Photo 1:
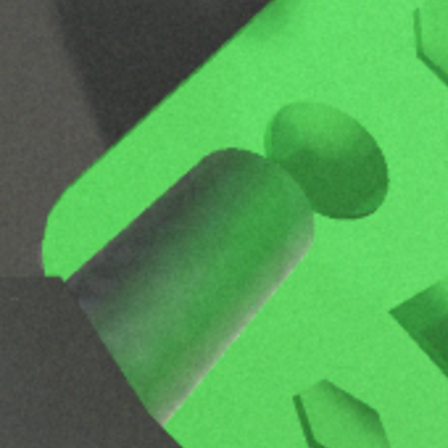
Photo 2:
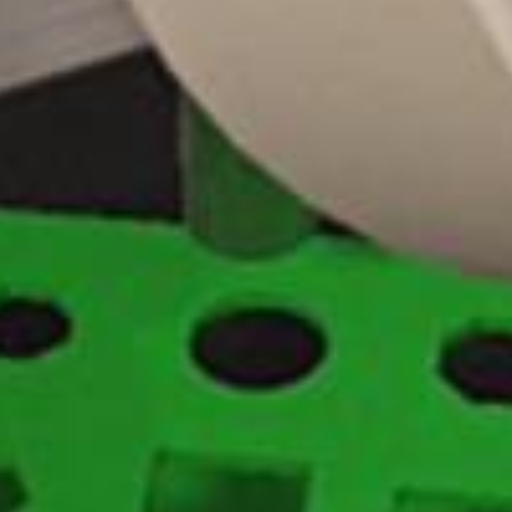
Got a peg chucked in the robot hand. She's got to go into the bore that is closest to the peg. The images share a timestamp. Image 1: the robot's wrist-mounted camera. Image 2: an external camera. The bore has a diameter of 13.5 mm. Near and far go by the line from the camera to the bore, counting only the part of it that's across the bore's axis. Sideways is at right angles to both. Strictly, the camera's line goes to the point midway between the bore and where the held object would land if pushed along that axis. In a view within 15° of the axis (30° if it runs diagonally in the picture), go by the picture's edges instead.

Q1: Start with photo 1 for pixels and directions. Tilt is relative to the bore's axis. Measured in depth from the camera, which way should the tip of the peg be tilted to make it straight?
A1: Toward the camera

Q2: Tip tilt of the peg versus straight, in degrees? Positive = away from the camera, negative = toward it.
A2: +2°

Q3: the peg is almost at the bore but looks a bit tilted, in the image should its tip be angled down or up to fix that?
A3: its tip should be angled down.

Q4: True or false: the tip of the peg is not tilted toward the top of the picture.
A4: False

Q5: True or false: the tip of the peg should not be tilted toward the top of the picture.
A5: True

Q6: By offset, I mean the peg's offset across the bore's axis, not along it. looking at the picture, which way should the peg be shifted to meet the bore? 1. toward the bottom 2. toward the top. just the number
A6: 1
